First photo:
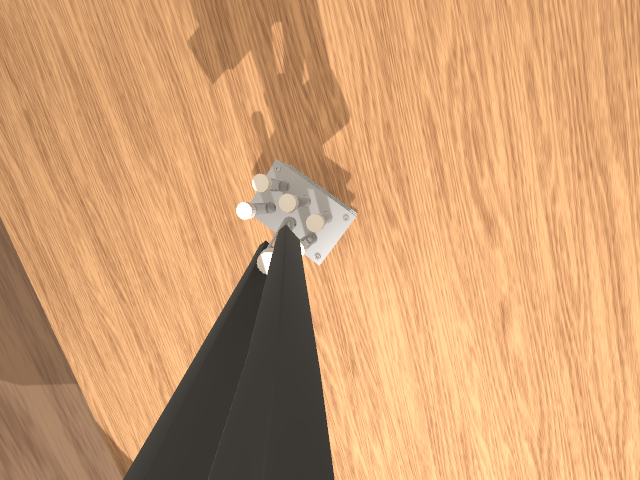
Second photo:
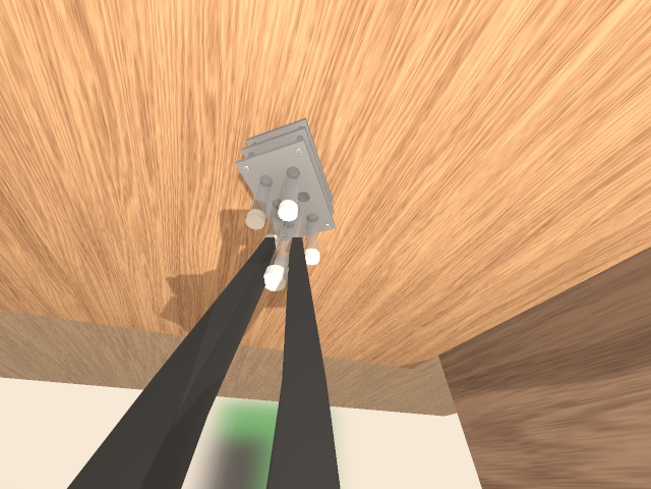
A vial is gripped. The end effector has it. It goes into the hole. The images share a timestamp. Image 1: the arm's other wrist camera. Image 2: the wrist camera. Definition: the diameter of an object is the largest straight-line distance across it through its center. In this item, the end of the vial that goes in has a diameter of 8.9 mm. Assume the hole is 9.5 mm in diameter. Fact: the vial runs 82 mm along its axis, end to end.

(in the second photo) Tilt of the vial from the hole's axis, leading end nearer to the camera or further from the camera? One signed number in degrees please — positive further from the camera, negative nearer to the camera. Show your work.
Leading end at (298, 207)
50 mm back along its center line: (286, 244)
If it were straight, that would be at (294, 259)
The difference has a component of 12.3 px nearer to the camera
At about 1.2 px/mm, that's 12.3 / 1.2 = 10.3 mm
Its tail end leans asin(10.3 / 50) = 12° that way, so its leading end points further from the camera
Answer: 12
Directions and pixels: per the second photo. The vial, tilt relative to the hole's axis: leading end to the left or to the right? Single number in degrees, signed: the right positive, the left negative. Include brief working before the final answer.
Leading end at (298, 207)
50 mm back along its center line: (286, 244)
If it were straight, that would be at (294, 259)
The difference has a component of 8.8 px to the left
At about 1.77 px/mm, that's 8.8 / 1.77 = 5.0 mm
Its tail end leans asin(5.0 / 50) = 6° that way, so its leading end points to the right
Answer: 6
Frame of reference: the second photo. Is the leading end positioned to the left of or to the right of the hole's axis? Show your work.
Leading end at (298, 207), hole at (303, 197)
Gap along the axis ≈ 11.8 mm
Pushed straight in, it lands at (299, 197)
Its miss has a component of 4.0 px to the left
Scale that way ≈ 1.33 px/mm
Offset = 4.0 / 1.33 = 3.0 mm
Answer: Left
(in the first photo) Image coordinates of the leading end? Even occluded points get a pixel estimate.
(289, 222)
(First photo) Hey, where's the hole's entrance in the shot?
(291, 223)
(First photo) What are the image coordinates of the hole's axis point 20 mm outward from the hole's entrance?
(282, 225)
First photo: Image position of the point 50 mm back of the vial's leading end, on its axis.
(279, 241)
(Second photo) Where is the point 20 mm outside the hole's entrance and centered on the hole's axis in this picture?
(302, 213)
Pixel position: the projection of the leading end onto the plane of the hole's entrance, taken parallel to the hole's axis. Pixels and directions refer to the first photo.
(293, 220)
